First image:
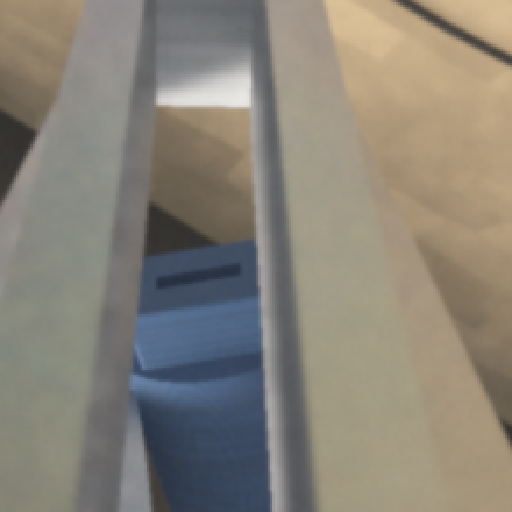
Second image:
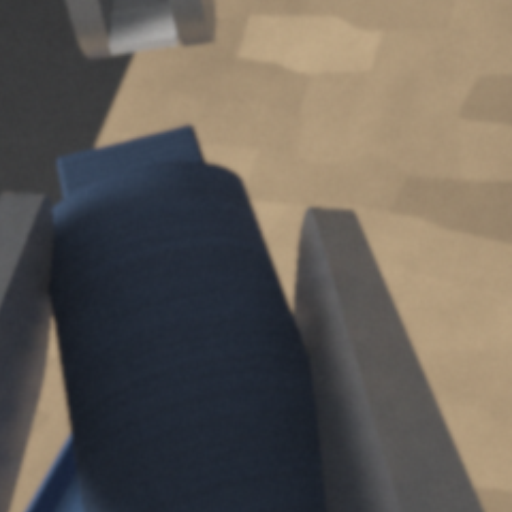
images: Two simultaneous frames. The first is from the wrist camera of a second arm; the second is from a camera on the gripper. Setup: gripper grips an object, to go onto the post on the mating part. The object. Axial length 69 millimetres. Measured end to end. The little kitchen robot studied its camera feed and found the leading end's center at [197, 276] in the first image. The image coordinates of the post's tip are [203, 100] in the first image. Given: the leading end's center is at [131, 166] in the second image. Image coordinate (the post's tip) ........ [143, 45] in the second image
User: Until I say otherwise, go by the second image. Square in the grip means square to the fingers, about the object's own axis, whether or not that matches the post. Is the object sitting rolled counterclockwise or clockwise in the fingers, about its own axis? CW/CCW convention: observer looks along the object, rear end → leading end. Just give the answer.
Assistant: counterclockwise
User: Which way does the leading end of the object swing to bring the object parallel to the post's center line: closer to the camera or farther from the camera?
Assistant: closer
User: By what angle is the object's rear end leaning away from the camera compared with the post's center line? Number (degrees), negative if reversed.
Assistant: -6
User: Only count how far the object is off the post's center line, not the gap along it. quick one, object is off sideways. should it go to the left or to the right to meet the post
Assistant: to the right
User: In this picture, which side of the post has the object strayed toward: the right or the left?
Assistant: It has strayed toward the left.
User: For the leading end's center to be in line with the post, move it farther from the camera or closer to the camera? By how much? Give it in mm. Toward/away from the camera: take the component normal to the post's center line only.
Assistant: farther, 1.4 mm
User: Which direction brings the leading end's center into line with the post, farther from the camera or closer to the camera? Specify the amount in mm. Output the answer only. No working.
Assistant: farther, 1.4 mm
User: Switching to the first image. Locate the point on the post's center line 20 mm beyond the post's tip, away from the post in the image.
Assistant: [201, 227]
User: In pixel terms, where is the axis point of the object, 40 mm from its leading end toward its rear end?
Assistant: [260, 480]
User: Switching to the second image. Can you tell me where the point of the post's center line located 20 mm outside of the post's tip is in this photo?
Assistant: [138, 138]
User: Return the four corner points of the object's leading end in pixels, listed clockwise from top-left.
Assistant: [55, 156], [192, 122], [203, 175], [72, 209]
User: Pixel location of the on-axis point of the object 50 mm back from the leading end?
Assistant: [216, 489]
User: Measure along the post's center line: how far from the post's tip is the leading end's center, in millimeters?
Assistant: 26.7 mm
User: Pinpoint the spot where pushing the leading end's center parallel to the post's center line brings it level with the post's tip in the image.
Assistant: [139, 38]
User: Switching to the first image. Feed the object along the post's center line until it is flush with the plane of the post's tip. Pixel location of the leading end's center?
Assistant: [200, 110]
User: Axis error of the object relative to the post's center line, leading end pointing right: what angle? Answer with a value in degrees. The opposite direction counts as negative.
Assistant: -13
